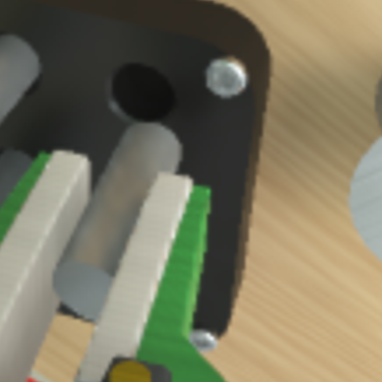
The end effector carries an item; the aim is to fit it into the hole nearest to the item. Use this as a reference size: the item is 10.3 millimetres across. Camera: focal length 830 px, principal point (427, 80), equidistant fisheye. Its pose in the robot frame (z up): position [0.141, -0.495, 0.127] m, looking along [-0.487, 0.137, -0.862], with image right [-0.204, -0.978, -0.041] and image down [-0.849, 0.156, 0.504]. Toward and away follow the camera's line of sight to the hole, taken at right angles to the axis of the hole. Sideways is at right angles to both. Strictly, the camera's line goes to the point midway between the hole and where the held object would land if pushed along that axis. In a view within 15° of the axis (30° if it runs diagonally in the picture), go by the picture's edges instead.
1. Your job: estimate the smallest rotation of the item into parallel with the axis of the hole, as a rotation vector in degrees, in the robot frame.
[-2, 0, 0]
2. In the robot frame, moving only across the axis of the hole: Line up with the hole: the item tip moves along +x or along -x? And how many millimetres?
+x, 5.4 mm
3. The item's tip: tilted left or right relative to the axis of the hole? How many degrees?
left, 1.6°
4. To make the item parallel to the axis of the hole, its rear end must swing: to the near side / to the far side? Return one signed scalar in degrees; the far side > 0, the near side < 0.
1.5
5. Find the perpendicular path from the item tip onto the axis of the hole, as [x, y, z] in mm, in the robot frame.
[5.4, 2.9, 0.0]
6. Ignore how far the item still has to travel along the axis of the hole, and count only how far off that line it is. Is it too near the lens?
No
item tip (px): (151, 148)
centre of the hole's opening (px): (140, 96)
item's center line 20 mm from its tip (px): (115, 225)
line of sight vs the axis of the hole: 38.0°
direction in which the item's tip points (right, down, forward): [0.00, -0.50, 0.87]
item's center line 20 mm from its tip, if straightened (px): (110, 226)
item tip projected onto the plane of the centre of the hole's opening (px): (166, 120)
